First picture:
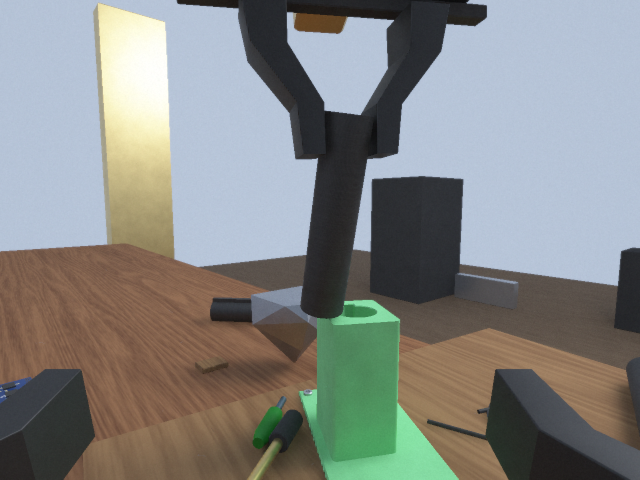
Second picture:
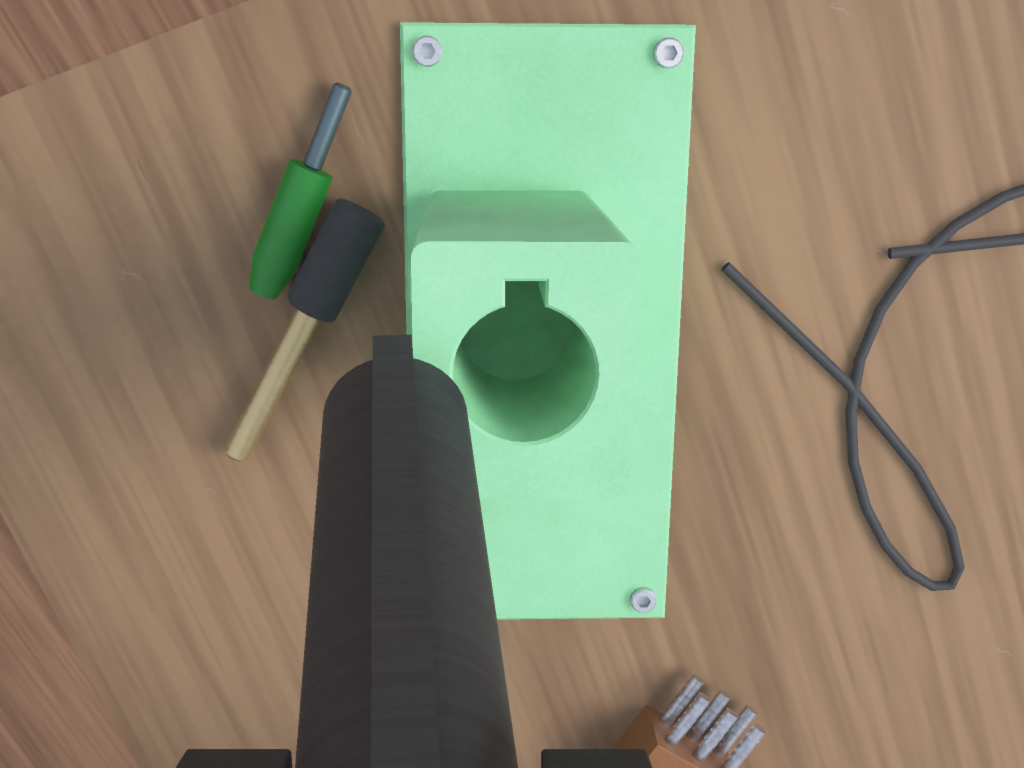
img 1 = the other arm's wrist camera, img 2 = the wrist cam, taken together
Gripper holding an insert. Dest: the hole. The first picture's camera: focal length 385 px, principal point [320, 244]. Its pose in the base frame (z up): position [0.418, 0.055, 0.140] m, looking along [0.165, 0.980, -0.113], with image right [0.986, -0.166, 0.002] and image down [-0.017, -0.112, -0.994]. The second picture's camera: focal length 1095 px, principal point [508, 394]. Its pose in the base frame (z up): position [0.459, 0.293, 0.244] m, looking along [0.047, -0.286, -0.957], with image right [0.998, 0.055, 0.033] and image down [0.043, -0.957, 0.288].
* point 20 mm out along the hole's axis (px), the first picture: [355, 273]
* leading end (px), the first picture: [321, 307]
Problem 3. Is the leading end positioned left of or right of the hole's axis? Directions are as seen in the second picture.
left
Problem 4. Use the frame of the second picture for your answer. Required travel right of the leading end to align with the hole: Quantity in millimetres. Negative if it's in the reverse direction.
19.4
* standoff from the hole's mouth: 4.6 mm
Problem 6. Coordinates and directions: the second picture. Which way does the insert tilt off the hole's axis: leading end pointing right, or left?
left
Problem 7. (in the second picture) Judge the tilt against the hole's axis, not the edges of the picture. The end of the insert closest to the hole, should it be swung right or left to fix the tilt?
It should be swung right.
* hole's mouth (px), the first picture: [355, 311]
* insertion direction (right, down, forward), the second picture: [-0.03, -0.29, 0.96]
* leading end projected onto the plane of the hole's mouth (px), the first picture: [321, 316]
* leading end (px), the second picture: [395, 420]
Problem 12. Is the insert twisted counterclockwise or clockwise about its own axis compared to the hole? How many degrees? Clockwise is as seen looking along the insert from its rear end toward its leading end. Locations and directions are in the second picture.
0°
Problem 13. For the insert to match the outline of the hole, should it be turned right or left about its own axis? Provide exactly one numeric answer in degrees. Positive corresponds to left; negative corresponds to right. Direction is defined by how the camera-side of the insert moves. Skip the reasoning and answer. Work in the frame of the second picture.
0
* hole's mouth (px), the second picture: [524, 375]
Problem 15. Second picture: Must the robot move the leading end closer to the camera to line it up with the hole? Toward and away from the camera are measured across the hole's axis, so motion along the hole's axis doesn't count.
yes
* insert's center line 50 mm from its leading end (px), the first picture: [335, 211]
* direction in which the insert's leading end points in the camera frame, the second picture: [-0.11, -0.50, 0.86]
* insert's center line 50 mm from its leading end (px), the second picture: [403, 651]
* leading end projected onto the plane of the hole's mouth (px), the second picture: [397, 410]
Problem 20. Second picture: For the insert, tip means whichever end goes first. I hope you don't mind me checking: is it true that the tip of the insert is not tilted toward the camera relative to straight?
No
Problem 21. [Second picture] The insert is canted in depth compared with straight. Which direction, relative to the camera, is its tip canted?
Toward the camera
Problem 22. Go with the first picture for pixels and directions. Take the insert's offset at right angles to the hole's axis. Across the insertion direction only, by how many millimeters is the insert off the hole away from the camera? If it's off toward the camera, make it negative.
-10.6 mm
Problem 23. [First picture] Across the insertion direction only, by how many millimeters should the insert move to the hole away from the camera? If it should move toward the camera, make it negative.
+10.6 mm
